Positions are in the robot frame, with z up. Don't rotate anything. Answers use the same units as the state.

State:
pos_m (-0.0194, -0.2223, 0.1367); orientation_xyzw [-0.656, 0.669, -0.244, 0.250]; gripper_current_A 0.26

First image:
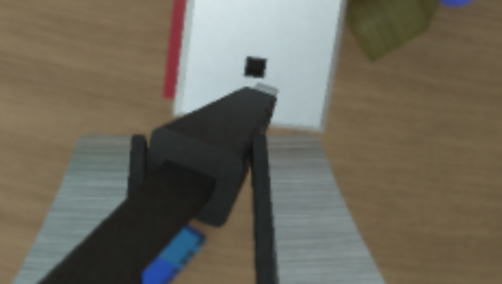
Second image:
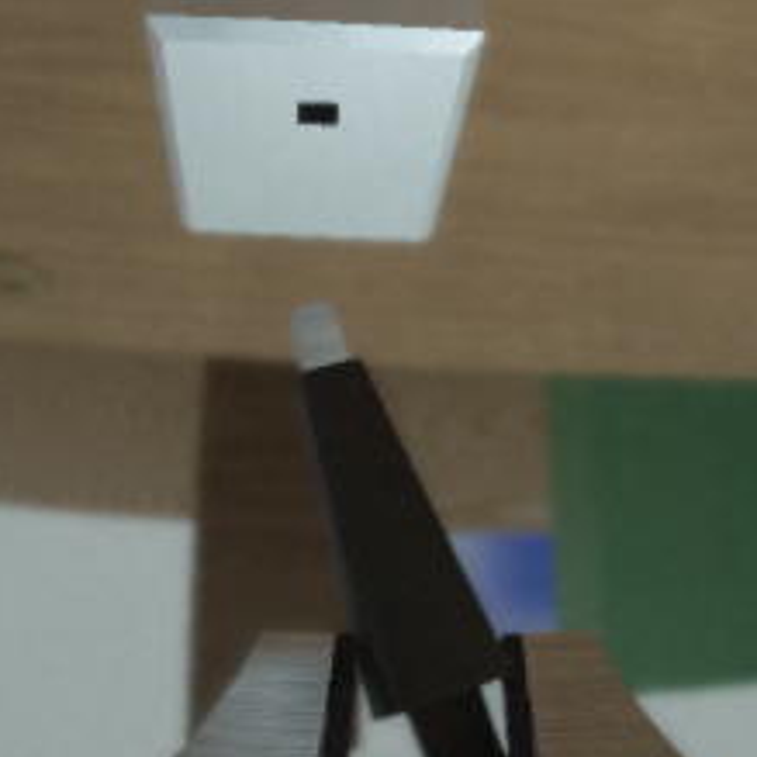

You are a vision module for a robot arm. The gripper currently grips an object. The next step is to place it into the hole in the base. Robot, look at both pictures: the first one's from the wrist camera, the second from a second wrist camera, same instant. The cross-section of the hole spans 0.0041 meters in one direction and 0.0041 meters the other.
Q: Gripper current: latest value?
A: 0.26 A

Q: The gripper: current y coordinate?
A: -0.2223 m
